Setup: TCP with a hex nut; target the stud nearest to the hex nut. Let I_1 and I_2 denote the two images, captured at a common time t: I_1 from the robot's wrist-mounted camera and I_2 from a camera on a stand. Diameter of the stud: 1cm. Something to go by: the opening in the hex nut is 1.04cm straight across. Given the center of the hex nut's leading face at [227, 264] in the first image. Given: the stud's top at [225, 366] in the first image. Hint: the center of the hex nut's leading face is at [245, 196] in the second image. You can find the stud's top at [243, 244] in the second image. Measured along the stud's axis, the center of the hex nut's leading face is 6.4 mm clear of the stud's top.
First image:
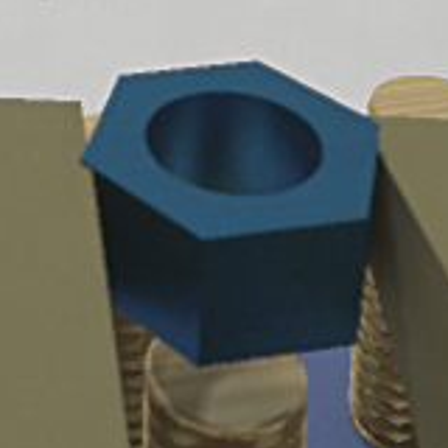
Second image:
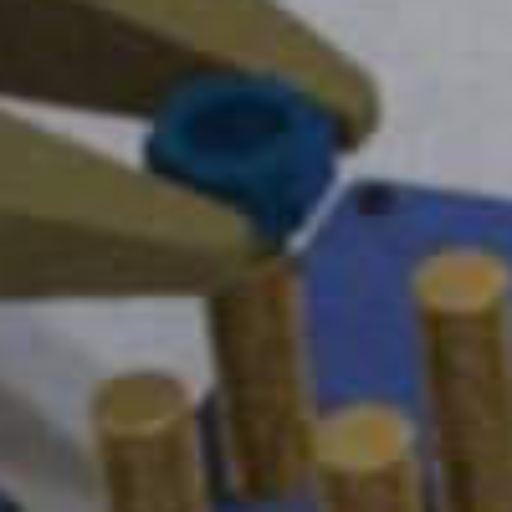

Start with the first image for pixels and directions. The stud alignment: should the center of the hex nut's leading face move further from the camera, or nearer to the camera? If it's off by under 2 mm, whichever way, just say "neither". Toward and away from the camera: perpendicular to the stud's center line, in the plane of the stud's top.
neither

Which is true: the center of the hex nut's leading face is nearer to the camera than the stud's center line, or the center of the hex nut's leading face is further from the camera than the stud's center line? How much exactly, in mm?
1.1 mm further

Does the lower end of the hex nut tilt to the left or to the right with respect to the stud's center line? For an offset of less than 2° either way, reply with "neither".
neither

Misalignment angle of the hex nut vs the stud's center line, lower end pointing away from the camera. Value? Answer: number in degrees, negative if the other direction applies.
-0.1
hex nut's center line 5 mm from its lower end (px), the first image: [230, 192]
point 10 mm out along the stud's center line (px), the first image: [231, 224]
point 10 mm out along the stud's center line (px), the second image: [232, 163]
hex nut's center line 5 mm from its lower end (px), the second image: [239, 155]
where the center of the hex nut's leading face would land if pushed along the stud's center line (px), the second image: [253, 248]
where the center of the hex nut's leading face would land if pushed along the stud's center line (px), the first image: [223, 352]

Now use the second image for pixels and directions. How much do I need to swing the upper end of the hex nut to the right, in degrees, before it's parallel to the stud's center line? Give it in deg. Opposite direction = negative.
0.4

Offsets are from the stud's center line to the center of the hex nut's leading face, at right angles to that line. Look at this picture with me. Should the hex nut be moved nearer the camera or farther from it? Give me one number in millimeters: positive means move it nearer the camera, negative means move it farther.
-0.8 mm

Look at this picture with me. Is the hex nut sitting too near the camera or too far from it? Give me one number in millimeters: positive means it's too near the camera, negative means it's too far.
+0.8 mm
